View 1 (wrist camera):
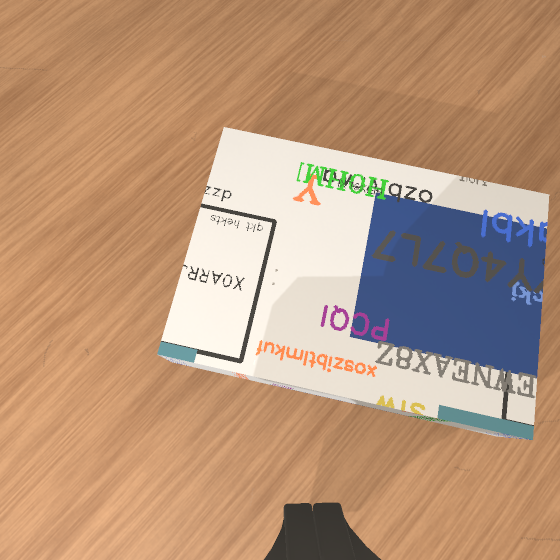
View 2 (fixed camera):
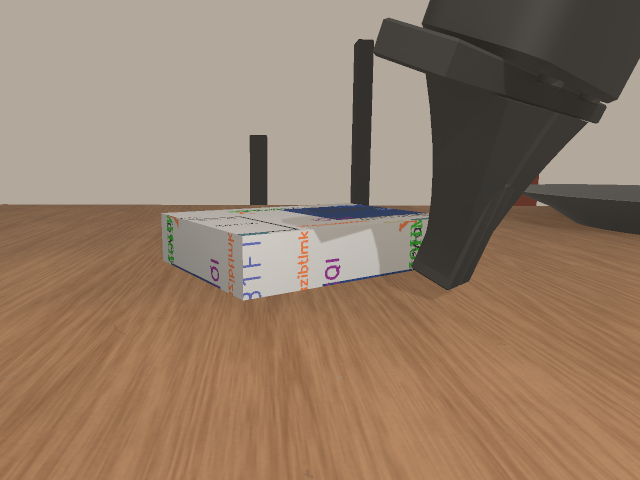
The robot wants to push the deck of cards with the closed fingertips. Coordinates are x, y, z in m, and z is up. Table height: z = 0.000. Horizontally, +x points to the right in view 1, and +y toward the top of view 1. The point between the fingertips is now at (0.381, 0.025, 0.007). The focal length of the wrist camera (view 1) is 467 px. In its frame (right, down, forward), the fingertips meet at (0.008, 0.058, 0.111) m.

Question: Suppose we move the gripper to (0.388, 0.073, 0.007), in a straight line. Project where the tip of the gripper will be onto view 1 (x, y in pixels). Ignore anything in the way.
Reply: (337, 328)

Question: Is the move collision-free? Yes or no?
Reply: No
